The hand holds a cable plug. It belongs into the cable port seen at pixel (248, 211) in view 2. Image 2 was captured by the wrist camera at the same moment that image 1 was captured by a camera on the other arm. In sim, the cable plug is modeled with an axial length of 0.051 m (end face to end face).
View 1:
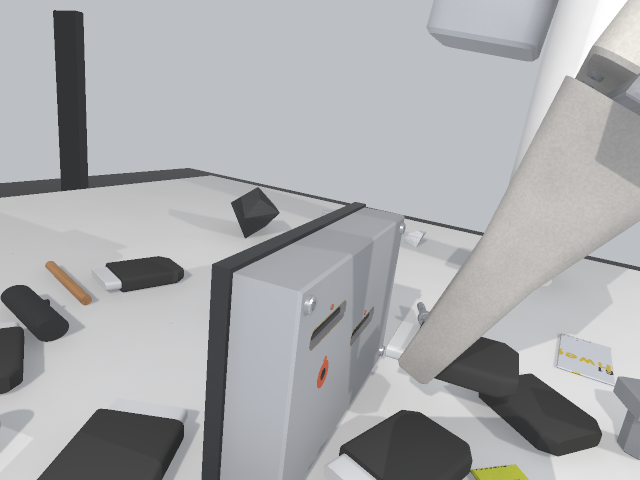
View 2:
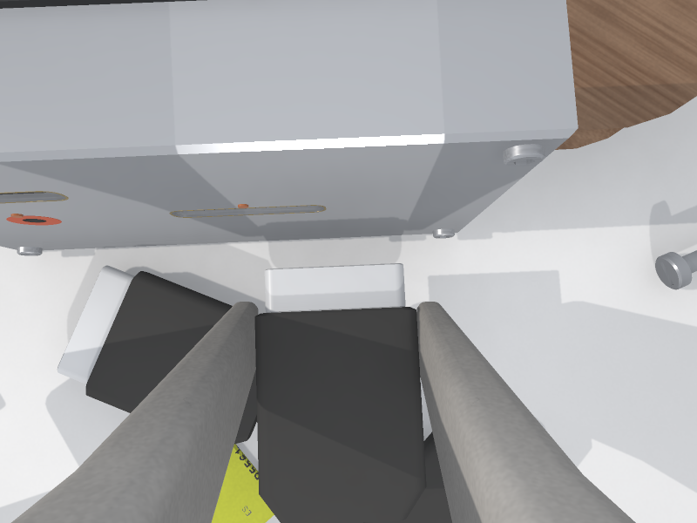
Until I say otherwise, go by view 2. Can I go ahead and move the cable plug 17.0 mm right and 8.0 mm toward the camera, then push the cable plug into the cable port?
No. That move goes the wrong way. Move the cable plug 17.0 mm left and 8.0 mm toward the camera. Then push it straight in.
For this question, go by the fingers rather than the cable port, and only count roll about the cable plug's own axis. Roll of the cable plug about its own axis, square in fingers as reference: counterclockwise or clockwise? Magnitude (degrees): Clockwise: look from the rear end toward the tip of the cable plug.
0°
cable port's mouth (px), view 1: [362, 325]
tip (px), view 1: [394, 337]
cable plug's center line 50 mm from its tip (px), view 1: [514, 372]
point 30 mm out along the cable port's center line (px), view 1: [435, 346]
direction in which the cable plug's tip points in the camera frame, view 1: [-0.91, -0.21, 0.35]
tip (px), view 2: [334, 267]
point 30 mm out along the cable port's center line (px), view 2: [252, 365]
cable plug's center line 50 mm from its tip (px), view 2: [343, 512]
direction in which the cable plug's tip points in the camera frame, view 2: [-0.04, -0.99, 0.11]
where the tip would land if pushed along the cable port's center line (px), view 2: [332, 217]
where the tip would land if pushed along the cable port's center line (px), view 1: [370, 330]
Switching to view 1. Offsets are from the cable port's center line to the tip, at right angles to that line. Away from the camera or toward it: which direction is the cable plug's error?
Away from the camera.
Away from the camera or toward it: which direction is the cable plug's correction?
Toward the camera.
